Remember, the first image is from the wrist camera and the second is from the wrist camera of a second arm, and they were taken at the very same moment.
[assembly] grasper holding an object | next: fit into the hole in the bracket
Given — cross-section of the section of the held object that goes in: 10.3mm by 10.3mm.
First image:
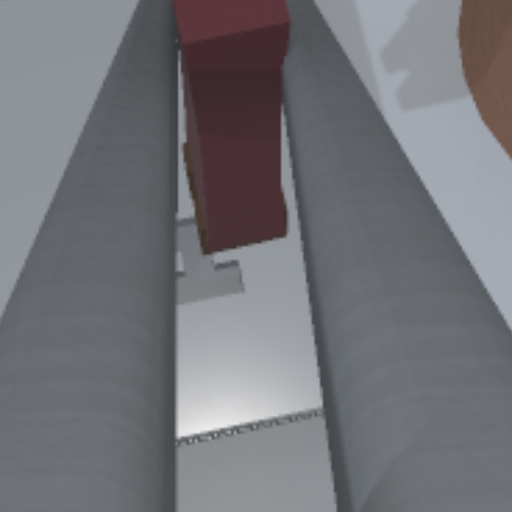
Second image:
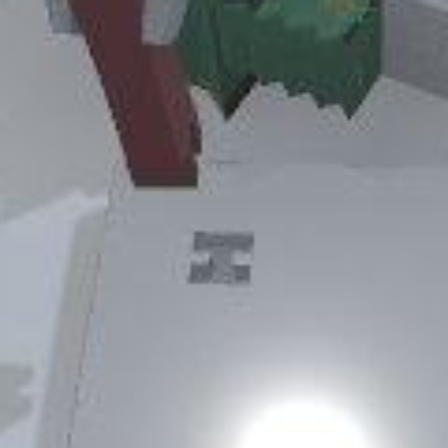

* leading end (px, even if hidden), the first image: [235, 205]
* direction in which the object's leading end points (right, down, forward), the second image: [0.00, 0.45, 0.89]
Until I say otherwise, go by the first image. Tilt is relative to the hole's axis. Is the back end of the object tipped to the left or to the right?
left
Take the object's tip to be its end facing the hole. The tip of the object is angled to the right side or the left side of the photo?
It is angled to the right side.
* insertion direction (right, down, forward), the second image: [0.00, 0.55, 0.83]
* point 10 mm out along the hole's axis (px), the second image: [215, 228]
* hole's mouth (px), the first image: [197, 258]
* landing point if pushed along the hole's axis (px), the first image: [234, 249]
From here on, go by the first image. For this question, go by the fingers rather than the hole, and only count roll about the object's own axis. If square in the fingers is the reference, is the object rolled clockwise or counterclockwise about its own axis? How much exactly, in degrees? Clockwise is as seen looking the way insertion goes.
9 degrees counterclockwise
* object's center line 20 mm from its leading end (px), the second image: [148, 96]
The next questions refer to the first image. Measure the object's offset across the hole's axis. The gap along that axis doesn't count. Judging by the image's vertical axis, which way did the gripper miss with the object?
Up
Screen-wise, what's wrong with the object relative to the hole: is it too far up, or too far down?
It's too far up on the screen.
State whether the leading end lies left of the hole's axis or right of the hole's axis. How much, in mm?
5 mm right
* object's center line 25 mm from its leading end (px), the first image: [230, 125]
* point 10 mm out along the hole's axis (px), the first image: [196, 244]
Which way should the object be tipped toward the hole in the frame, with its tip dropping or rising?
rising
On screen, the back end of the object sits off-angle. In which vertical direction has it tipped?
Up
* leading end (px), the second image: [169, 162]
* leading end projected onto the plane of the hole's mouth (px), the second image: [193, 258]
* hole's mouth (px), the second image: [221, 258]
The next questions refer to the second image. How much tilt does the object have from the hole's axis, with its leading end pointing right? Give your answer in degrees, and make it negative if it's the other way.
2
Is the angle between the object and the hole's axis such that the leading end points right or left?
right
